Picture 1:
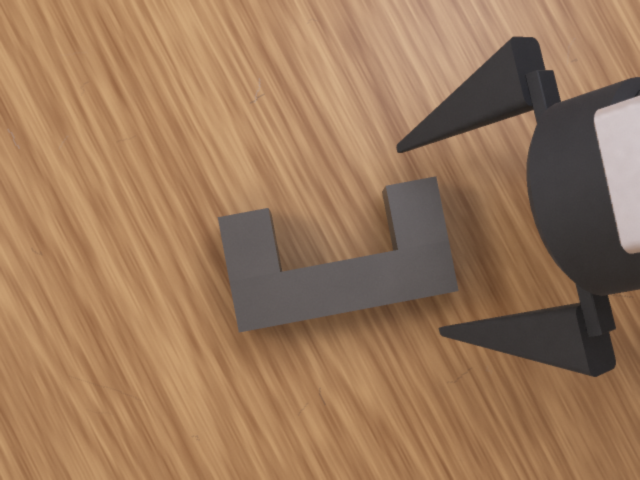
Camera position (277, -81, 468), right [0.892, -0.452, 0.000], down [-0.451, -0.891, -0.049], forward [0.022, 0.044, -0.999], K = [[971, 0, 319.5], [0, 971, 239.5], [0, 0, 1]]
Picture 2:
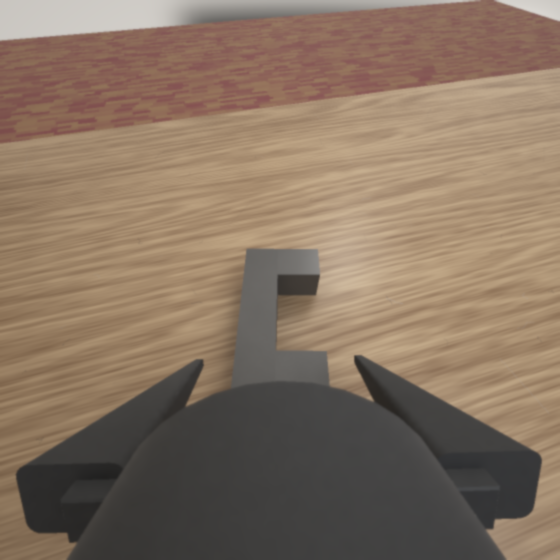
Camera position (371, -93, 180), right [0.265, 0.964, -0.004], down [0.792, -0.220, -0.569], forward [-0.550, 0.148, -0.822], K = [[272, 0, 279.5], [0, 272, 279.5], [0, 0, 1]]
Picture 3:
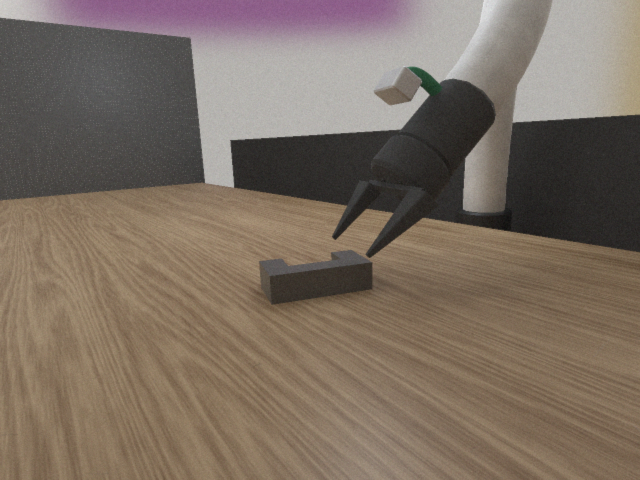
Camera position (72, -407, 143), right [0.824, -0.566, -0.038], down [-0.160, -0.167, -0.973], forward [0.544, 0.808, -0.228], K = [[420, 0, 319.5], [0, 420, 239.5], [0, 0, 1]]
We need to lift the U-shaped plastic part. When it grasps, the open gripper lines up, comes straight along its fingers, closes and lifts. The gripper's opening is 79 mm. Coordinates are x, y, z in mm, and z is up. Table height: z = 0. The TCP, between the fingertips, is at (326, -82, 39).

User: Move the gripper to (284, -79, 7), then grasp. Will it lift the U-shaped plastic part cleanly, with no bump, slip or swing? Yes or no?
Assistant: Yes

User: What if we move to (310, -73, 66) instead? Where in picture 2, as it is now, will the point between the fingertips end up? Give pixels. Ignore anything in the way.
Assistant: (287, 306)
